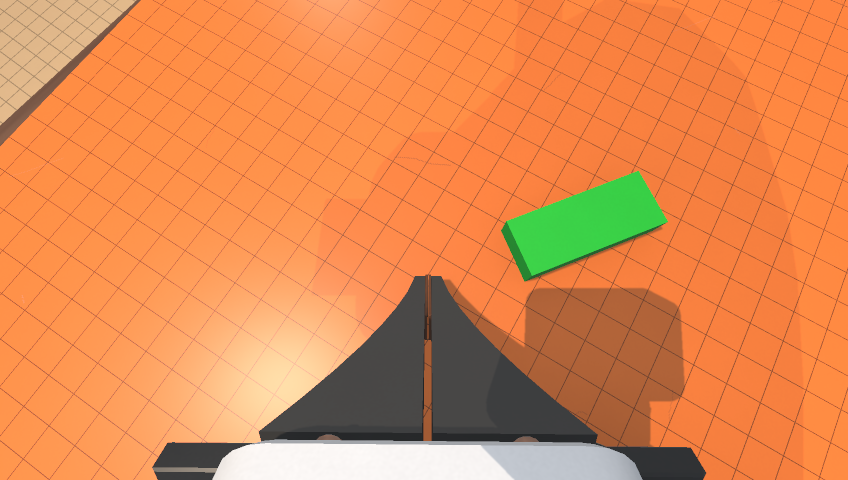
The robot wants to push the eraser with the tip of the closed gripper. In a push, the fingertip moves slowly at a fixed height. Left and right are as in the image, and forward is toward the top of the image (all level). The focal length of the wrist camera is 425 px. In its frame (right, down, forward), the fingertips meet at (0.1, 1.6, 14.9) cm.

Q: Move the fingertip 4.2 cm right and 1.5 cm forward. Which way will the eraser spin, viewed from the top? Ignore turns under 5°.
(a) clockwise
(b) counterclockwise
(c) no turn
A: c

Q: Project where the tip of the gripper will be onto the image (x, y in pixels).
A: (545, 244)

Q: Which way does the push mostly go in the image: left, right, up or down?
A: right

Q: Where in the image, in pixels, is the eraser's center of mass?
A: (581, 226)

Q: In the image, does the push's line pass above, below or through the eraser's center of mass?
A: Through it
